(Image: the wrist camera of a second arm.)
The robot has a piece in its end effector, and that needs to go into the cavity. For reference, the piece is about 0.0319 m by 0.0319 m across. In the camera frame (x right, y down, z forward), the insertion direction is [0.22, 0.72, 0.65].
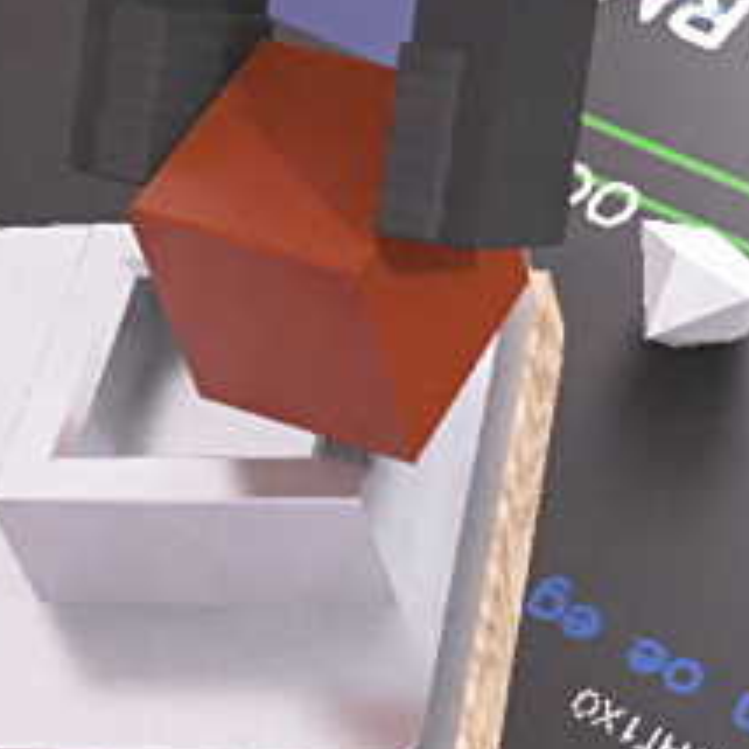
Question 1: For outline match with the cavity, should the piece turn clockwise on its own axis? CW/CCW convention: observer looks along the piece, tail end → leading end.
no

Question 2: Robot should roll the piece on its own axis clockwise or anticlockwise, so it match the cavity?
anticlockwise

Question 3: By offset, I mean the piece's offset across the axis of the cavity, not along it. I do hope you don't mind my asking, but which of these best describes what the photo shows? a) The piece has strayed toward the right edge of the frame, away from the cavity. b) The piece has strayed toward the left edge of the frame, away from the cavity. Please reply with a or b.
a

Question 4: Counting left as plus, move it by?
19.0 mm

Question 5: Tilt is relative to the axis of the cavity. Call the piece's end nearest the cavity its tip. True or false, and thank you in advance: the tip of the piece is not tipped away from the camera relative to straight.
False

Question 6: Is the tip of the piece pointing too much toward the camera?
No

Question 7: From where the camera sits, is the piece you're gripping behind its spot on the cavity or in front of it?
In front

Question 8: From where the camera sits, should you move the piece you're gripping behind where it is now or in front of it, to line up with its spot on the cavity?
Behind
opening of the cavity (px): (214, 351)
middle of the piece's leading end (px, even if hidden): (366, 341)
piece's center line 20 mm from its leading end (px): (333, 234)
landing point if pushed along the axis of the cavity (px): (372, 360)
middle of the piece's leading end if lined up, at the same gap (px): (206, 332)
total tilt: 3°
